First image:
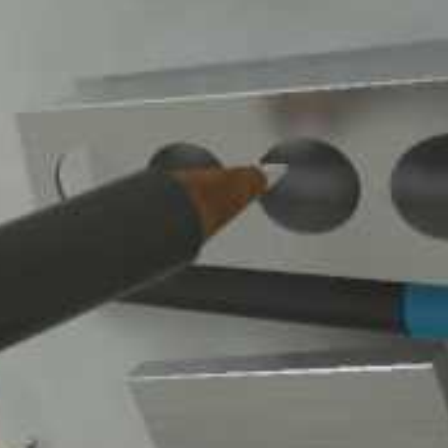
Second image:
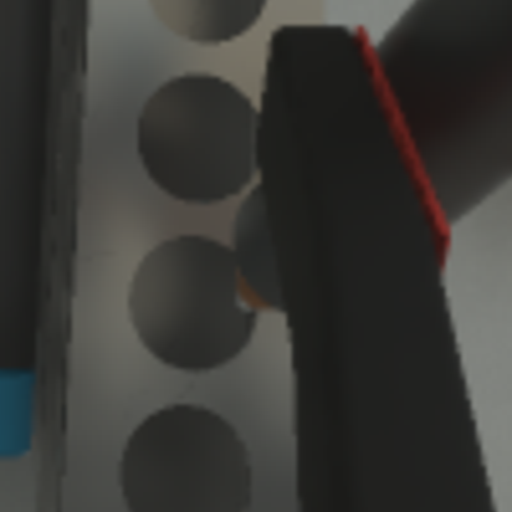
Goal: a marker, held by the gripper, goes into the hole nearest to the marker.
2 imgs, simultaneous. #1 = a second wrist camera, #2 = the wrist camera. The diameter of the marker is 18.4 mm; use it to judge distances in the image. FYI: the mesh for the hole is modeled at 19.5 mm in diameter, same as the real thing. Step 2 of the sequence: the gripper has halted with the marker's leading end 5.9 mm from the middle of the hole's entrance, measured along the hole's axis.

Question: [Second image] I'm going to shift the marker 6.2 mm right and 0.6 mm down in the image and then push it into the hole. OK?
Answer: Not yet. That move goes the wrong way. Swing the marker's back end 4° left and 19° down in the image, pivoting on its leading end. Shift the marker 6.2 mm left and 0.6 mm down in the image. Then push it straight in.
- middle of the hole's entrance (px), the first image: [304, 187]
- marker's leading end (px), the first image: [283, 168]
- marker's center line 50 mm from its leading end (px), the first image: [59, 262]
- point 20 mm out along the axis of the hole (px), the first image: [259, 230]
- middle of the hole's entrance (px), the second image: [193, 303]
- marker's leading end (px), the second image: [243, 302]
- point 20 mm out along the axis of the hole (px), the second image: [222, 316]
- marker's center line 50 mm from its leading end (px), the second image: [354, 195]
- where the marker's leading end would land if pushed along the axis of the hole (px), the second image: [234, 298]
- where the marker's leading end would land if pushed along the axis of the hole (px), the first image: [296, 157]
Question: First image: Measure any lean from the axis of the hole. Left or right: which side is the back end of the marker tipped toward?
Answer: Left
